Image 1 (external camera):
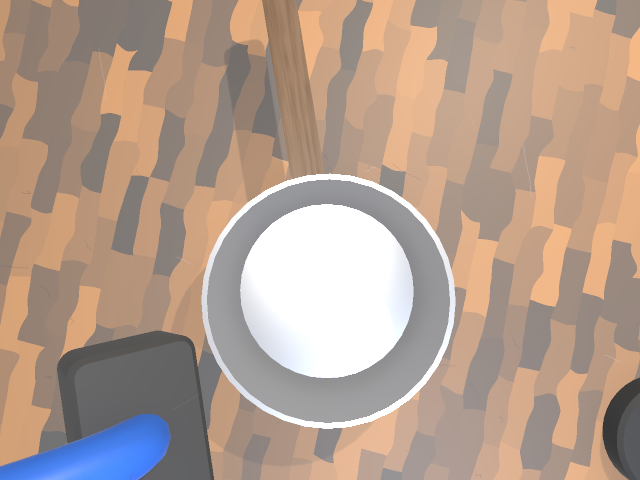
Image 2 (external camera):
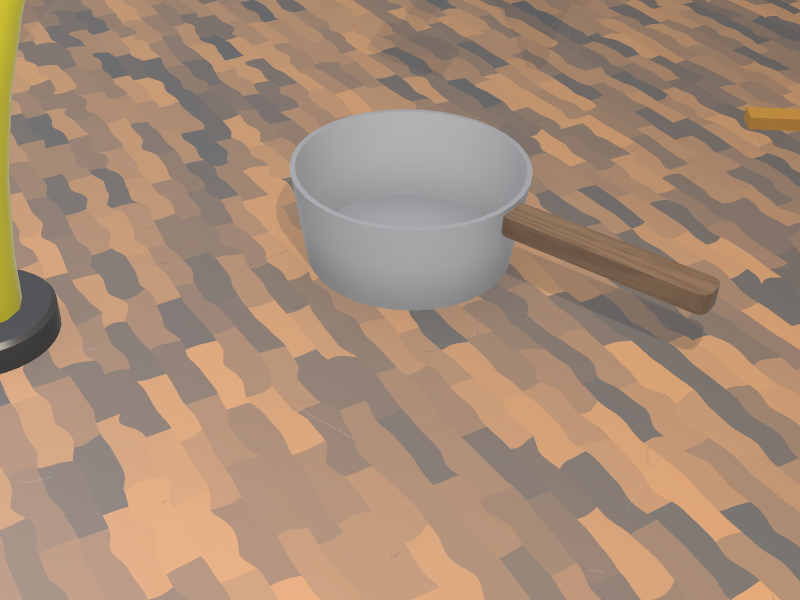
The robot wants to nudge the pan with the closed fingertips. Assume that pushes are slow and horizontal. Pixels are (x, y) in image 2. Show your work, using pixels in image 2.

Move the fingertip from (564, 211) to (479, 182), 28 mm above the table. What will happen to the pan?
Center of mass: (418, 222)
Looking along the push, its line passes 68 mm right of the center of mass.
Pushing on the right turns it counterclockwise.
Answer: It slides, and turns counterclockwise by about 25° (seen from above).
